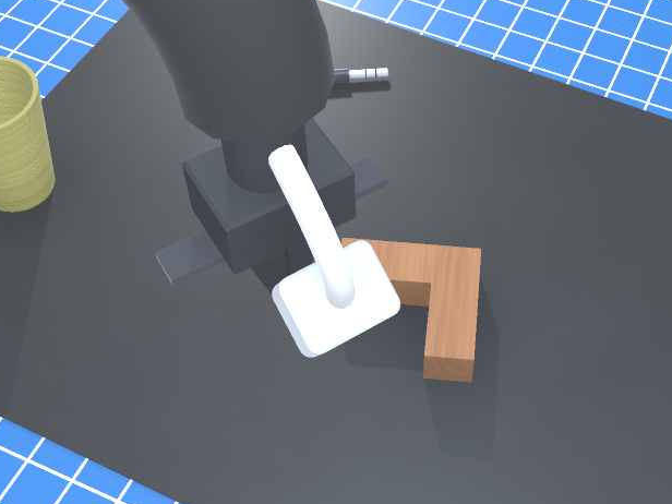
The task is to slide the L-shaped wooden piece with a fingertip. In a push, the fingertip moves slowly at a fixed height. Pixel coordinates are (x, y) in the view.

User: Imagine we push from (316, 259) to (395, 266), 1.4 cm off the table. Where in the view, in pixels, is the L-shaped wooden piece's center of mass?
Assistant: (424, 295)

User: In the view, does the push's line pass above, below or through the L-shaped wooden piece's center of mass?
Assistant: Above it

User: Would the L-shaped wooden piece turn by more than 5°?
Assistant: Yes
